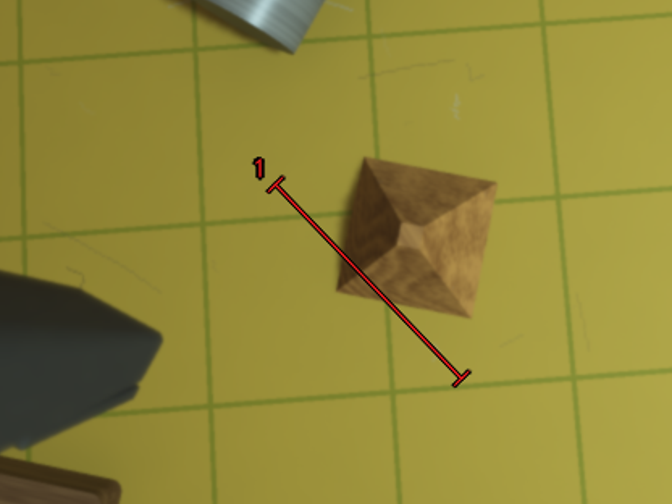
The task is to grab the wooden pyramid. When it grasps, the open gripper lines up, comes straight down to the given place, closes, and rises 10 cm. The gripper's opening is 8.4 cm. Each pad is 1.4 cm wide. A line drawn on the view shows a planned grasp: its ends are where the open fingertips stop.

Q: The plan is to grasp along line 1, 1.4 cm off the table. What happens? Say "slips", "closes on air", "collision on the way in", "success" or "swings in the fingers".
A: slips
